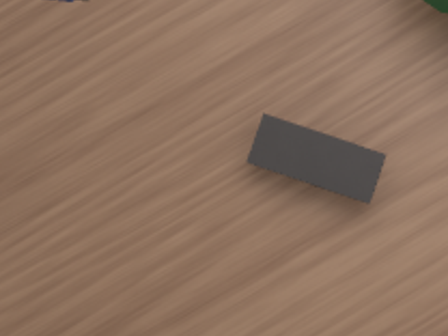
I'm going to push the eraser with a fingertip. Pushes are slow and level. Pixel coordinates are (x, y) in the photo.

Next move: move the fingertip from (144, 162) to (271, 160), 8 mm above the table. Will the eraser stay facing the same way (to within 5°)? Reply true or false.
true
